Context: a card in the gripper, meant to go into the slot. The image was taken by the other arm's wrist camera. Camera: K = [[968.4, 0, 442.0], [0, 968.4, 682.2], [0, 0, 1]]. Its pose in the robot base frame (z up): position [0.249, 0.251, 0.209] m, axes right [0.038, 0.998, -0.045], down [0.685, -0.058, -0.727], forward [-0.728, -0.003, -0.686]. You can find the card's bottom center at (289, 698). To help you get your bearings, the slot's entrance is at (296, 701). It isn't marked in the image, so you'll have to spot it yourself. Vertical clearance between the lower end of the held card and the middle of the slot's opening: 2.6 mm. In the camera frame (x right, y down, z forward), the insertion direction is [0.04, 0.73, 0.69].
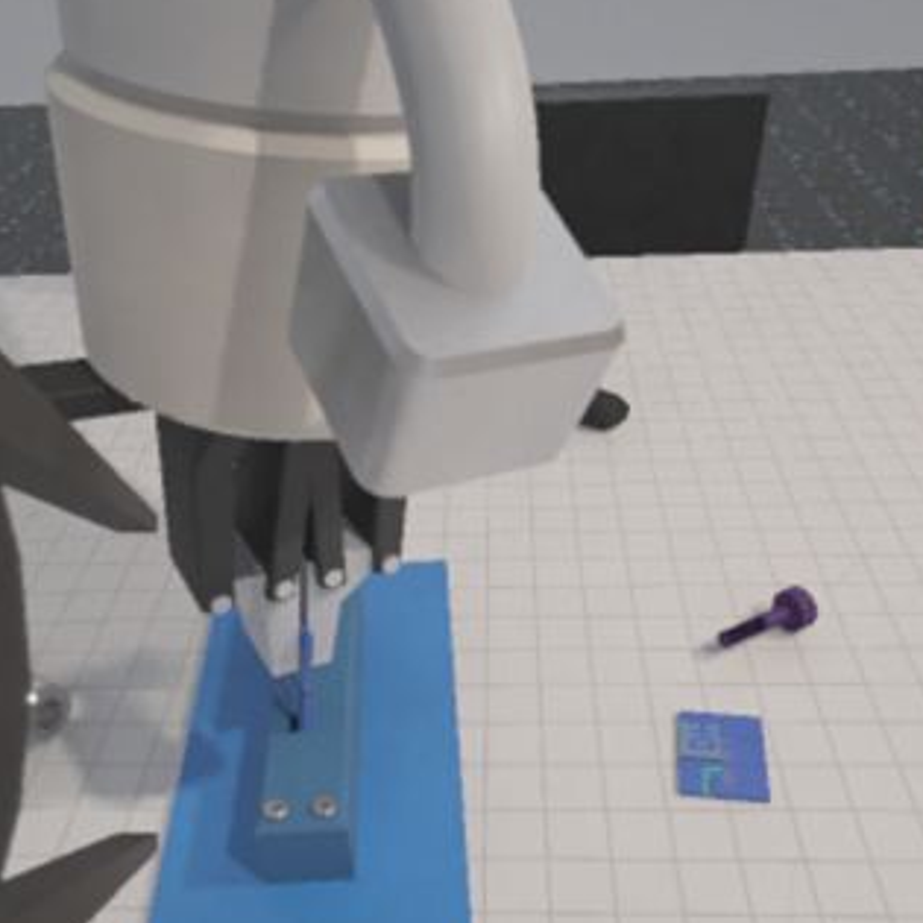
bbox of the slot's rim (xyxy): [288, 670, 303, 733]
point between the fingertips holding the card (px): (286, 642)
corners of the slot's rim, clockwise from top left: (294, 671), (303, 670), (297, 733), (288, 733)
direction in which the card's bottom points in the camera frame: [-0.11, 0.73, 0.68]
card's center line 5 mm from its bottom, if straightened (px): (286, 685)
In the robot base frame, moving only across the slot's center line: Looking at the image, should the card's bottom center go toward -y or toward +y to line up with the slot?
+y
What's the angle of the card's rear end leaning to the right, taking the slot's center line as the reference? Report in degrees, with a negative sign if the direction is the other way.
+9
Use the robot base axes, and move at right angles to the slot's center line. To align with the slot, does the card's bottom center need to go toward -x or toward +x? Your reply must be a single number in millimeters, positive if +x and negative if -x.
-1.6
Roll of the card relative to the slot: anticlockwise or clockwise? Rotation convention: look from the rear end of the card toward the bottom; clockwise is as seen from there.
anticlockwise
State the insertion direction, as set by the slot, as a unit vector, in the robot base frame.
[0.00, 0.00, -1.00]
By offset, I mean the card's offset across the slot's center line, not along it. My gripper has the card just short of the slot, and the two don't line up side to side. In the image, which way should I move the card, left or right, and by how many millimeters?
Right, 1.5 mm
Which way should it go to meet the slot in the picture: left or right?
Right
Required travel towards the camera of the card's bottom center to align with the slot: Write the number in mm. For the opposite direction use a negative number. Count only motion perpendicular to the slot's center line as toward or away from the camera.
-1.3
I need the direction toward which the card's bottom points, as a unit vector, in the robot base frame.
[0.00, -0.15, -0.99]
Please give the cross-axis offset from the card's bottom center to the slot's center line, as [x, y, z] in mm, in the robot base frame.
[-1.6, 1.2, 0.0]
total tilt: 9°
